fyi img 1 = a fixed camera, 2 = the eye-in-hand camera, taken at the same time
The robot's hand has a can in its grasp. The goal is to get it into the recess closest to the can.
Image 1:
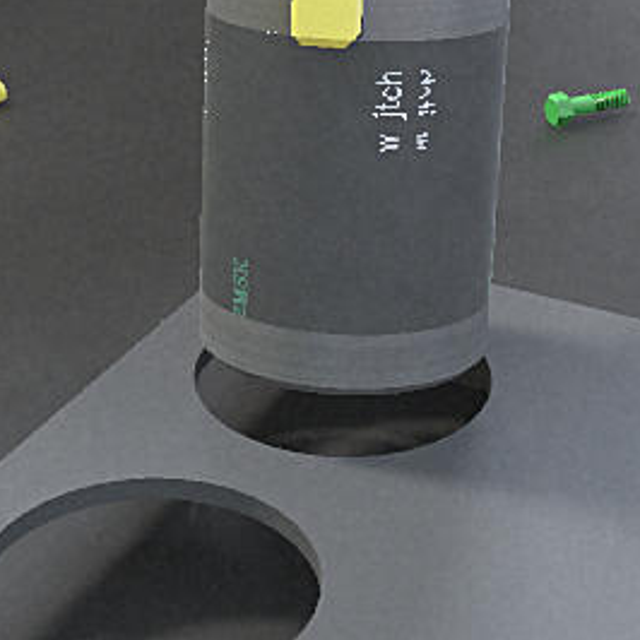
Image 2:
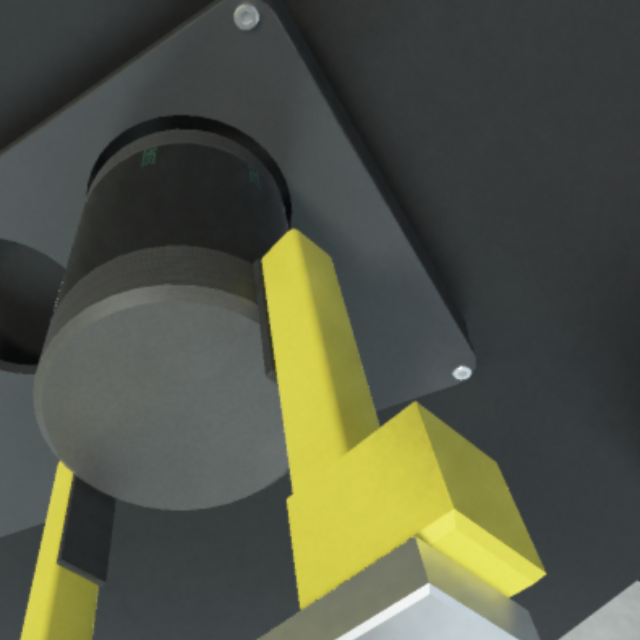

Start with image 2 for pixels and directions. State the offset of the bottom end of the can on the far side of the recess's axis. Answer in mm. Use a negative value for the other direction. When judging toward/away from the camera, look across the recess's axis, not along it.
0.1

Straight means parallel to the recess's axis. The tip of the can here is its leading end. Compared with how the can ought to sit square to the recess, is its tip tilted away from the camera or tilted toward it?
Away from the camera

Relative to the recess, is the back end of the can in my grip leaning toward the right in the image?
Yes

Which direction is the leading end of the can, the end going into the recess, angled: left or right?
left

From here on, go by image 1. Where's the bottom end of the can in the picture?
(342, 345)

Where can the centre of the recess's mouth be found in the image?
(342, 373)

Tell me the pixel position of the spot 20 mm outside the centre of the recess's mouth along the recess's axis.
(343, 281)

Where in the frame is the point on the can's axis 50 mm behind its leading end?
(353, 85)

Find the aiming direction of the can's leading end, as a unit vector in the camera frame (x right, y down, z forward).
[-0.03, 0.96, 0.29]

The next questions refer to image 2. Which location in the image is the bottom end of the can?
(184, 226)

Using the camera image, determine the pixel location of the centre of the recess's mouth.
(187, 213)

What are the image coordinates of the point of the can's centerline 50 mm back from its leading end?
(180, 329)

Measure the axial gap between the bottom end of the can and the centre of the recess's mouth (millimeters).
6.3 mm

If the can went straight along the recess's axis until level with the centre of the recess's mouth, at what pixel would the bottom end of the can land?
(187, 213)

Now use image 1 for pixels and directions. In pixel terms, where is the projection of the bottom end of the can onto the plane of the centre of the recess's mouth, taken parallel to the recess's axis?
(341, 374)
